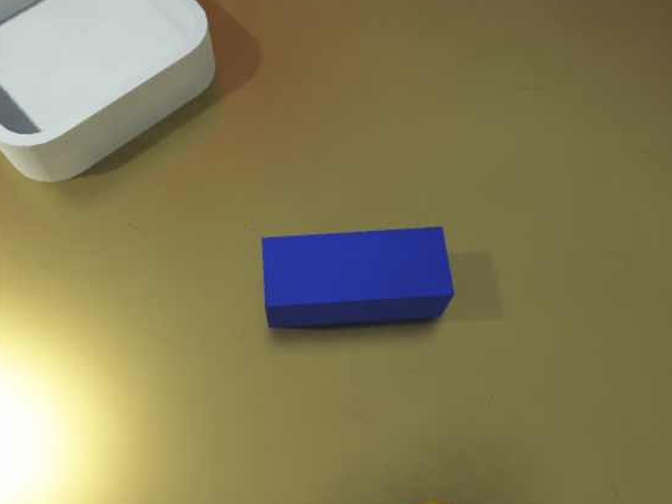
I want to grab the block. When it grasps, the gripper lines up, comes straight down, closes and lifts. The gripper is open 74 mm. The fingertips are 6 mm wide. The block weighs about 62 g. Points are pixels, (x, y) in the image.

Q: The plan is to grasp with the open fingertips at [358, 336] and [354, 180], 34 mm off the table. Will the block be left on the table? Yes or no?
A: Yes
